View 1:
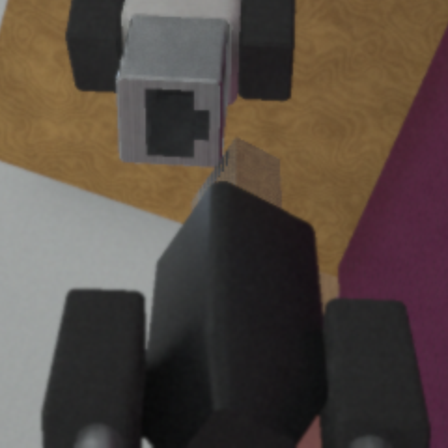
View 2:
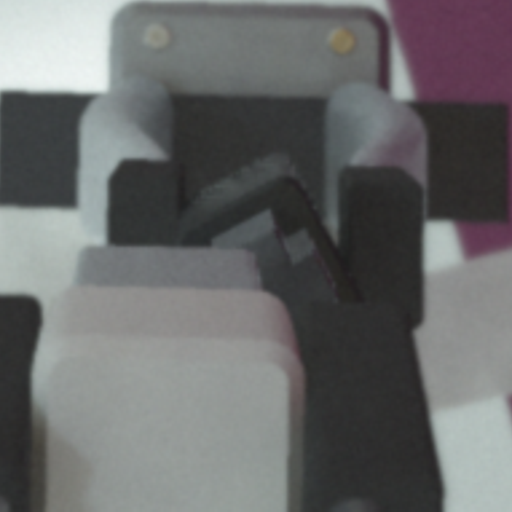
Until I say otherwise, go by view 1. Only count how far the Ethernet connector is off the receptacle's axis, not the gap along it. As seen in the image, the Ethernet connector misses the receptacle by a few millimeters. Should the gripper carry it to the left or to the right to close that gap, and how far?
To the left, 9.8 mm

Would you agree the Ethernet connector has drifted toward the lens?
Yes

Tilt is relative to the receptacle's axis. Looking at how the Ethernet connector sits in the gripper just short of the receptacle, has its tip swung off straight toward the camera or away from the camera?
Its tip has swung 7.2° away from the camera.

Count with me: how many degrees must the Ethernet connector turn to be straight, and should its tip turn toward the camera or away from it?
7.2 degrees, toward the camera.

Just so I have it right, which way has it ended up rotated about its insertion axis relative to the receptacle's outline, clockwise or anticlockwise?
Clockwise

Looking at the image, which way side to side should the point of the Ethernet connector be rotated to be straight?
Right

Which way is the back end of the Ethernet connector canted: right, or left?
It's canted right.
